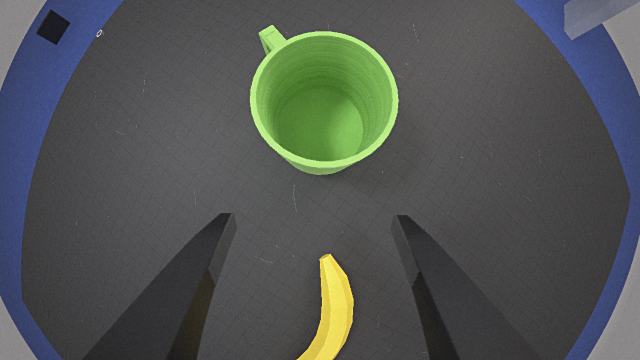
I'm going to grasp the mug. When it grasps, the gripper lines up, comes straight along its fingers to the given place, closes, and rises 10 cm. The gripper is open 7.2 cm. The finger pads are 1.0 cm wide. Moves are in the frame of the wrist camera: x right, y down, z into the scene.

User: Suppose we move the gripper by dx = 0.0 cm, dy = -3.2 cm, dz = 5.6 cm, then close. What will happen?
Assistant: It slips out as the fingers close.

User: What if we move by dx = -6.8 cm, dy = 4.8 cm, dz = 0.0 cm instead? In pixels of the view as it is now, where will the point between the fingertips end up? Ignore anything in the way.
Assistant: (189, 302)

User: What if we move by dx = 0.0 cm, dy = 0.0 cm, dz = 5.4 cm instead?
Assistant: (315, 208)

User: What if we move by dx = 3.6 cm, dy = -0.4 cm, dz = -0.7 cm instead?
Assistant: (398, 214)

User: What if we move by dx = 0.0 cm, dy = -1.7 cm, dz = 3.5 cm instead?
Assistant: (314, 183)
